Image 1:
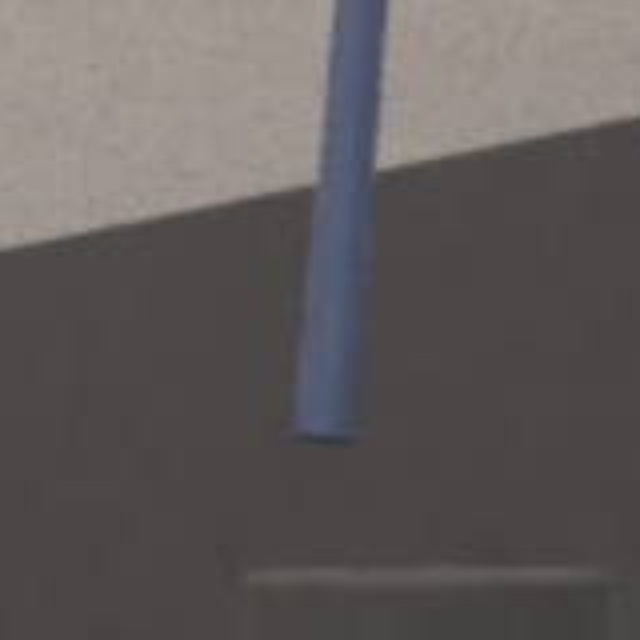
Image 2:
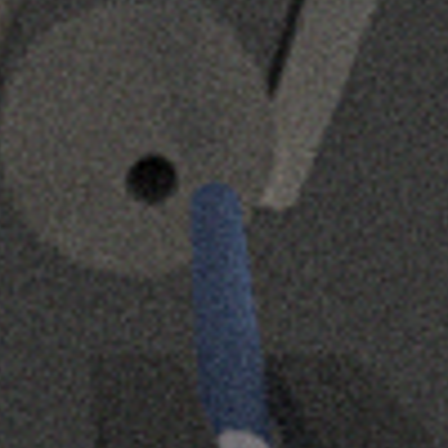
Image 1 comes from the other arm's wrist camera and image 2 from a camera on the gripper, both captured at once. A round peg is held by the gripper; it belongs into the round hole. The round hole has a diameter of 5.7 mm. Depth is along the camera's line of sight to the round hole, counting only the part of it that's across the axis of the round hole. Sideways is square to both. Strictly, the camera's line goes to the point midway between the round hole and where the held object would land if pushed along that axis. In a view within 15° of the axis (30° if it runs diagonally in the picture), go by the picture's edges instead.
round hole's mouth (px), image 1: (378,571)
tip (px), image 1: (324,439)
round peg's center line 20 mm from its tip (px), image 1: (342,220)
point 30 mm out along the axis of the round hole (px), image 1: (364,235)
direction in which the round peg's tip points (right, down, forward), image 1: [-0.12, 0.95, -0.28]
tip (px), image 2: (215,207)
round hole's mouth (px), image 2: (152,180)
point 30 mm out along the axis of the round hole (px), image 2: (192,270)
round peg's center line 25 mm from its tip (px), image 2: (222,288)
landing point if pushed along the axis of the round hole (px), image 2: (198,176)
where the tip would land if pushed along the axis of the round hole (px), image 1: (328,572)
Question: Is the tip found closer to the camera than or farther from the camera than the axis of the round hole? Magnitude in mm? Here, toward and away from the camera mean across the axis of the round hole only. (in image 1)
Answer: 2.8 mm closer
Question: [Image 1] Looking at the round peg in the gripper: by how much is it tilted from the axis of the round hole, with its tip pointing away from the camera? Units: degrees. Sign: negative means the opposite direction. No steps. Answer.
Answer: -4
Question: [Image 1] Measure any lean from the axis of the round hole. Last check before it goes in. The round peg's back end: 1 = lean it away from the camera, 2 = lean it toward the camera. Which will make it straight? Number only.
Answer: 2
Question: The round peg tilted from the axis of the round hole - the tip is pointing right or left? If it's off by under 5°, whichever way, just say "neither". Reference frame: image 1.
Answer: left
